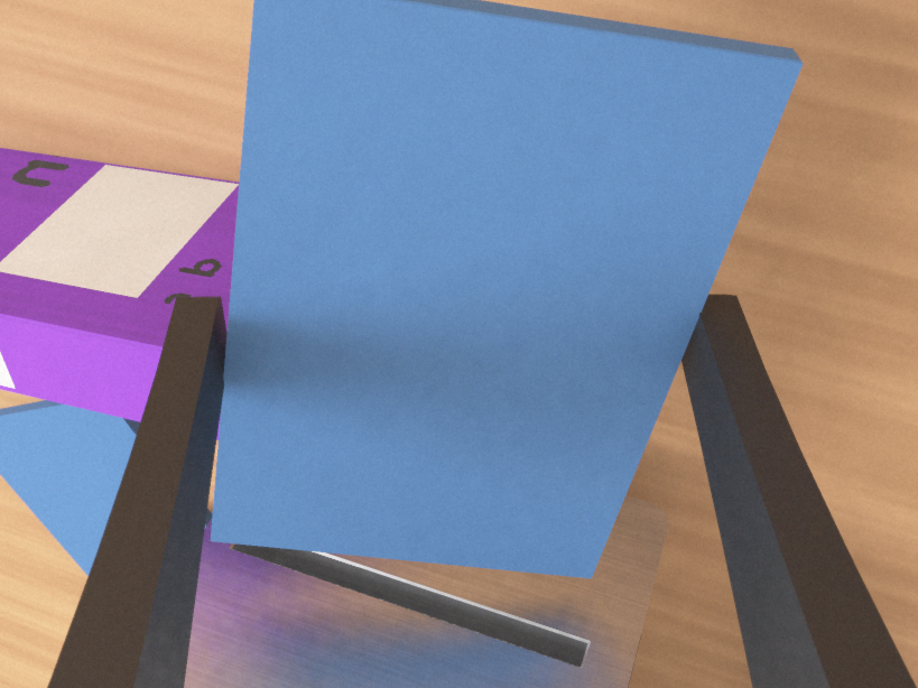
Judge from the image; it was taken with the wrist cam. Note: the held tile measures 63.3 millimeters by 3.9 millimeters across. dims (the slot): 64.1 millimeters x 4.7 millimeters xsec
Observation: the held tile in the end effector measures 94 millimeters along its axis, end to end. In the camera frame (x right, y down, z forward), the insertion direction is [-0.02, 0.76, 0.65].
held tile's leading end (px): (404, 551)
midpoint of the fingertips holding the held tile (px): (455, 319)
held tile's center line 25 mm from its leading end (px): (430, 444)
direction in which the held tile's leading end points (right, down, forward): [-0.16, 0.78, 0.60]
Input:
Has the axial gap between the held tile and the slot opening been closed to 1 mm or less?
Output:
no
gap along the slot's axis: 12 mm
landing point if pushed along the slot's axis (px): (403, 594)
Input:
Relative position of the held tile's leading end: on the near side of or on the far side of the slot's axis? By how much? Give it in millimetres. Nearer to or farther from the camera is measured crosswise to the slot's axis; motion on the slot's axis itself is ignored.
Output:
0 mm
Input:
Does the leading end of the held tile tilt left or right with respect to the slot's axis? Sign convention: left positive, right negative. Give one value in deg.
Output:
8
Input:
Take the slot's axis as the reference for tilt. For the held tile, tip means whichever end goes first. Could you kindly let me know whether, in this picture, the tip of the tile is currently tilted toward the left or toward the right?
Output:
The tip is tilted toward the left.
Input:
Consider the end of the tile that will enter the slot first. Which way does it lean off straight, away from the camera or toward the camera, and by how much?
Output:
Toward the camera, 3°
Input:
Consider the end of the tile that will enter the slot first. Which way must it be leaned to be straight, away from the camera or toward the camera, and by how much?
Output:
Away from the camera, 3°
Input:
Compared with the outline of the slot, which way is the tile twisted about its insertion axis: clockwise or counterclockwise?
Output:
It's twisted counterclockwise.
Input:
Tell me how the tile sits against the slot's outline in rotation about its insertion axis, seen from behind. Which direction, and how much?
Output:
Counterclockwise, 21 degrees
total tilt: 9 degrees
